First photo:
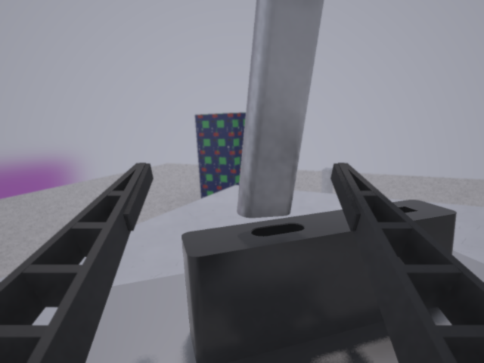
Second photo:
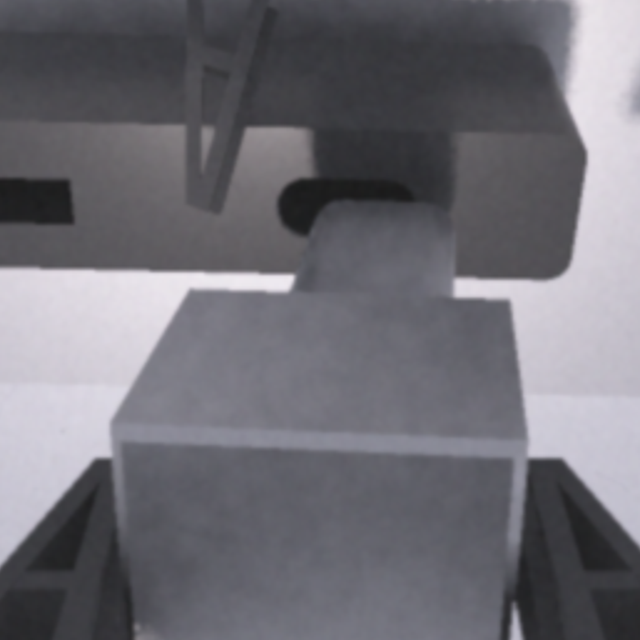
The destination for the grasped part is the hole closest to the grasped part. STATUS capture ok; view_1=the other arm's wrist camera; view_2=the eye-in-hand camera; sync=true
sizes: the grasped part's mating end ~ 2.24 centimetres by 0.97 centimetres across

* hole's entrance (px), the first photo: (278, 229)
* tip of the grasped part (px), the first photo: (264, 211)
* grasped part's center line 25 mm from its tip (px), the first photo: (271, 150)
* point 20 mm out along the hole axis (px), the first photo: (276, 181)
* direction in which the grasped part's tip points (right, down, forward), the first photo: [-0.09, 0.94, 0.34]
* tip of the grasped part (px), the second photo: (383, 232)
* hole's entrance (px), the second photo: (346, 209)
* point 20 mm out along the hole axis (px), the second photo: (348, 264)
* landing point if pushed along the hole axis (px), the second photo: (381, 210)
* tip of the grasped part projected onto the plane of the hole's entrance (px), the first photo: (264, 231)
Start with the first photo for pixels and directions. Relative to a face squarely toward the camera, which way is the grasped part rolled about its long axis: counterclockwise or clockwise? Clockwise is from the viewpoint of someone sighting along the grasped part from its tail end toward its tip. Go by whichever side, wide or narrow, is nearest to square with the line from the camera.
counterclockwise
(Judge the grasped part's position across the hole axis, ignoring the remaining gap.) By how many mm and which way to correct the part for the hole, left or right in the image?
5.4 mm right
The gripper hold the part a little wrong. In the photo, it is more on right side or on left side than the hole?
Left side
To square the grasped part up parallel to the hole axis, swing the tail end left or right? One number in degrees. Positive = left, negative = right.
8
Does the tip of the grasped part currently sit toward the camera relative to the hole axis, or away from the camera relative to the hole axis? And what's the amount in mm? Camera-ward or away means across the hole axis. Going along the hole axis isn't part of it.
toward, 2.1 mm
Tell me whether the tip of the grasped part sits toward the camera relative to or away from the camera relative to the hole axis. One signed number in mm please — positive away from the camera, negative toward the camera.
-2.1
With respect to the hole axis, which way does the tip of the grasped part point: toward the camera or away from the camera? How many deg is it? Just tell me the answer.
away, 7 degrees
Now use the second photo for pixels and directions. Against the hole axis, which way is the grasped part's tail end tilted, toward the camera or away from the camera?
toward
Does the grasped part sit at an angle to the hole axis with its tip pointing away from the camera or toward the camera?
away
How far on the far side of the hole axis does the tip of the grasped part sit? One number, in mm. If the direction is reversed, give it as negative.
0.6
